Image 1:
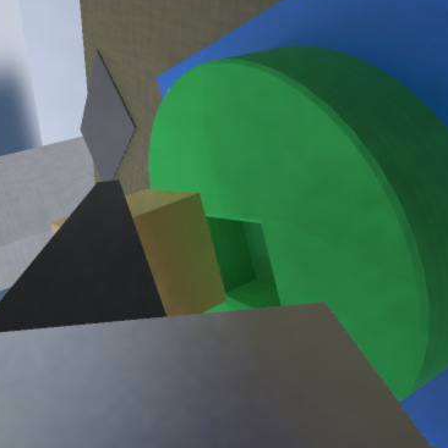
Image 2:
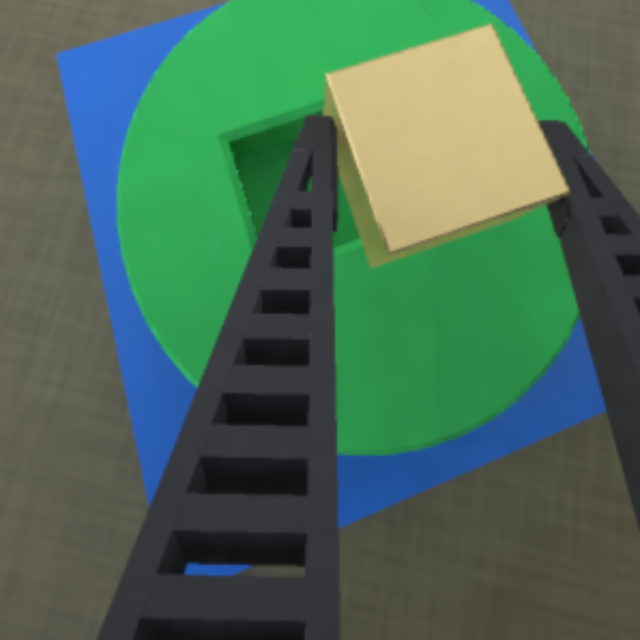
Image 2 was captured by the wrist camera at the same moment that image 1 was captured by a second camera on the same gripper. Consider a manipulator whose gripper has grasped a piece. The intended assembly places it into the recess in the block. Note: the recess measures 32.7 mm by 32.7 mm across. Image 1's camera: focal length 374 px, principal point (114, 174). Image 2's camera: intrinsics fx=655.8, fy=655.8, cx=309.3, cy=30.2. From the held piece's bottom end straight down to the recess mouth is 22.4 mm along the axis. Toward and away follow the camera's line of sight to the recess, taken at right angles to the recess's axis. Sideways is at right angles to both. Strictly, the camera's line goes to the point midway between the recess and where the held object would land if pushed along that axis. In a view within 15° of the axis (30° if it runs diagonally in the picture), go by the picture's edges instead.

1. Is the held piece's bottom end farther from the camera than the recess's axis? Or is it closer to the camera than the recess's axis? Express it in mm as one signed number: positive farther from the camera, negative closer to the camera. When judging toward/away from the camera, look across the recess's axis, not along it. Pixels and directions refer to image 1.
-16

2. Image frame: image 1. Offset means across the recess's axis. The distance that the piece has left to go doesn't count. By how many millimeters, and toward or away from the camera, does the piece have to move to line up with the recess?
16 mm away from the camera.

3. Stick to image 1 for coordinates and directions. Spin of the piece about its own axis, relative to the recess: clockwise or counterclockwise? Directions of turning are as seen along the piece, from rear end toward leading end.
Clockwise

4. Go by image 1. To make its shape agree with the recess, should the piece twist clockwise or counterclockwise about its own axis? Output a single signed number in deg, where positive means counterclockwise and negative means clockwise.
2

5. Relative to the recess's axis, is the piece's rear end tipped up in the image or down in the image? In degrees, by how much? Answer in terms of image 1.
2 degrees down

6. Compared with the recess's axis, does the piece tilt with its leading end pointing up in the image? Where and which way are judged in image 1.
Yes

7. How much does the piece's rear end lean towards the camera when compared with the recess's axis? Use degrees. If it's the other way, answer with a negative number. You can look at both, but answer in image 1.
1

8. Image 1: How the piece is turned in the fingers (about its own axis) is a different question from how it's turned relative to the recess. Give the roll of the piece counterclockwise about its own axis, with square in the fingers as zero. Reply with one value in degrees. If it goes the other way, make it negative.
19

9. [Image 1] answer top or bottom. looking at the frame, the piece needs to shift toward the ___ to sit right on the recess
bottom

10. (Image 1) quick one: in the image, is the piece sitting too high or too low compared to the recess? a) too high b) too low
a
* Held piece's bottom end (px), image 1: (182, 238)
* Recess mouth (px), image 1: (235, 265)
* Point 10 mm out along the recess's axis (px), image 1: (212, 275)
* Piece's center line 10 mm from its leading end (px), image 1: (154, 250)
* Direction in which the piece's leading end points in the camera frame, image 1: [0.89, -0.29, 0.36]
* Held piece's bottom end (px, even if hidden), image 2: (414, 171)
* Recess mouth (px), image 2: (311, 180)
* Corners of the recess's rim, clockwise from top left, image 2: (227, 139), (350, 98), (399, 222), (267, 271)
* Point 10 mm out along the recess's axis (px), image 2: (311, 170)
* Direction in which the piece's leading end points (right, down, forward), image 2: [0.00, 0.39, 0.92]
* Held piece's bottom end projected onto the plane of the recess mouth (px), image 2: (400, 193)
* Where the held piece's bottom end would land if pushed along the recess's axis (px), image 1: (241, 215)
